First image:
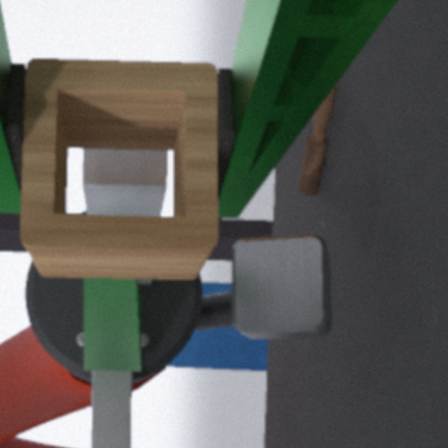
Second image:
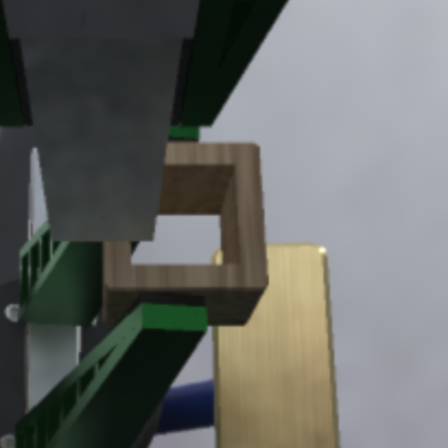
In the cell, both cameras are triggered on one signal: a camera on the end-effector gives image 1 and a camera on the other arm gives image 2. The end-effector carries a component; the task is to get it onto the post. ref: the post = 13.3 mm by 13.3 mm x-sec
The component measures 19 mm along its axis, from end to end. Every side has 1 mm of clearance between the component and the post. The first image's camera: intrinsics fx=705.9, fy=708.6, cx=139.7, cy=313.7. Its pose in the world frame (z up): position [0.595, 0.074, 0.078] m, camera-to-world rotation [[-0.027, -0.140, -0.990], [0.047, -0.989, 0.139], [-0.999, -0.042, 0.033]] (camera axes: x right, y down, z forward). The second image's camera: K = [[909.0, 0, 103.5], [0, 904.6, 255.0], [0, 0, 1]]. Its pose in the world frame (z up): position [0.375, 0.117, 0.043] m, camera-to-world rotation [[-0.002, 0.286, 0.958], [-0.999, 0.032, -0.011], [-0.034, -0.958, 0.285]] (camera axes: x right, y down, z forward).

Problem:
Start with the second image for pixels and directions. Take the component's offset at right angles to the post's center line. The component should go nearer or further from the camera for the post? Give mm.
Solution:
Nearer, 2.0 mm.
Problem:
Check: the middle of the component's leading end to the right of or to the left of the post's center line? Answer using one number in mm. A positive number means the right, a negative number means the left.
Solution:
11.4
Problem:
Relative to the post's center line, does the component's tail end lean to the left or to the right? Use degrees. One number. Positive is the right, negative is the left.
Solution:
0.0
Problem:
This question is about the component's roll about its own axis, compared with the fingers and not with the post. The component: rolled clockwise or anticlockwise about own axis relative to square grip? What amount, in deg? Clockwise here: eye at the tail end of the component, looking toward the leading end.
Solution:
0.0°
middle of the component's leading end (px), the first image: [120, 200]
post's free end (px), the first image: [125, 144]
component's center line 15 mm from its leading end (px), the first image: [120, 164]
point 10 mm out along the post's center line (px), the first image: [126, 117]
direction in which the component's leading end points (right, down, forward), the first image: [-0.03, 0.14, 0.99]
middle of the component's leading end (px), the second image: [184, 213]
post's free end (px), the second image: [102, 195]
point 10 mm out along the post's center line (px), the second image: [102, 223]
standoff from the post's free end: 7.9 mm
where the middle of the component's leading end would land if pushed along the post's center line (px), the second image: [189, 190]
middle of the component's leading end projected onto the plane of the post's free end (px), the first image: [120, 215]
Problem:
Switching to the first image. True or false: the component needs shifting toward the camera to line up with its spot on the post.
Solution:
False
